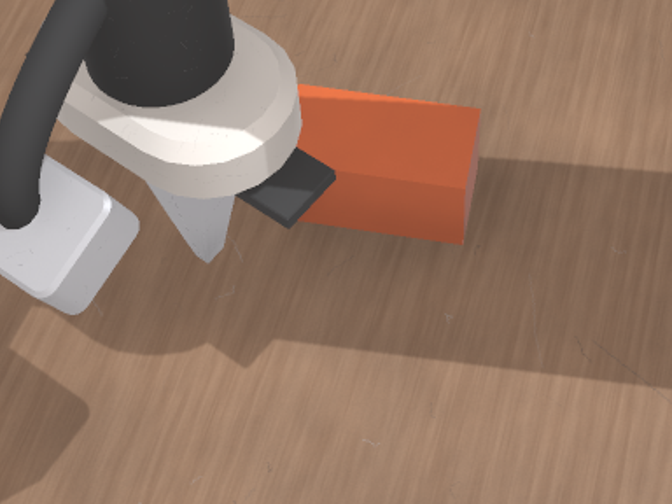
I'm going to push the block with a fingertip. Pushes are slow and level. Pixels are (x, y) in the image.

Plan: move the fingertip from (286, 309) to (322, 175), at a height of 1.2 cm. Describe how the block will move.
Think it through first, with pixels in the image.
In the image, it goes mostly up.
The center of mass is at (381, 164). Projected to the push's height, it's at (381, 175).
The push's line passes left of the center of mass.
Pushing up, left of the center of mass, turns it clockwise.
Answer: It slides, and turns clockwise by about 30° (seen from above).
